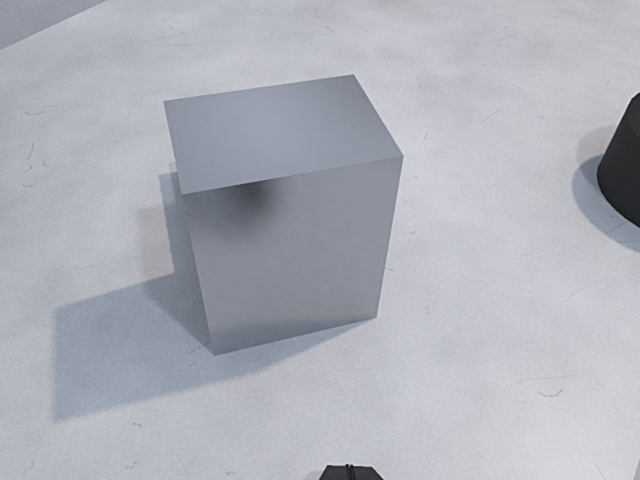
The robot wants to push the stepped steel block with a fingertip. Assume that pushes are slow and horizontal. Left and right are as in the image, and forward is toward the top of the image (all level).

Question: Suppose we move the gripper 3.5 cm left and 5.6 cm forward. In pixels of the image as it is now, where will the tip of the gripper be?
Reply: (232, 296)

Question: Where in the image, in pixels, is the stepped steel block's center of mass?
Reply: (274, 213)

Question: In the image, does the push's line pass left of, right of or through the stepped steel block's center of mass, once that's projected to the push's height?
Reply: Left of it

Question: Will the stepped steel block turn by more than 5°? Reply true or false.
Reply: true
